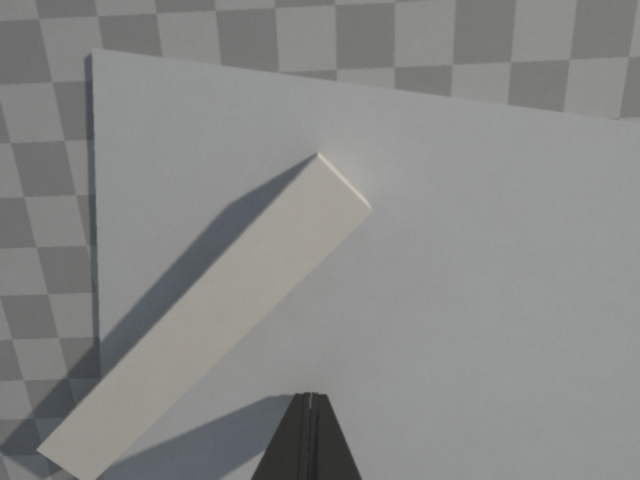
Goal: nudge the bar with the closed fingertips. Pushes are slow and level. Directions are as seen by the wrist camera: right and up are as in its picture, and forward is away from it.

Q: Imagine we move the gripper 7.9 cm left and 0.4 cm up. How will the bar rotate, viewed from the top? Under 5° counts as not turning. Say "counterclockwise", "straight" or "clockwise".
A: clockwise

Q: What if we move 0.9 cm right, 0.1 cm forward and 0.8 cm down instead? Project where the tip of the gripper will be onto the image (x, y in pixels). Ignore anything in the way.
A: (336, 429)

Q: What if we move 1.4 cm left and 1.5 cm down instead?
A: (267, 454)

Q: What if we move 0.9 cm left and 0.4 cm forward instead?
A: (283, 402)

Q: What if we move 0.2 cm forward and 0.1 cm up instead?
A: (310, 403)
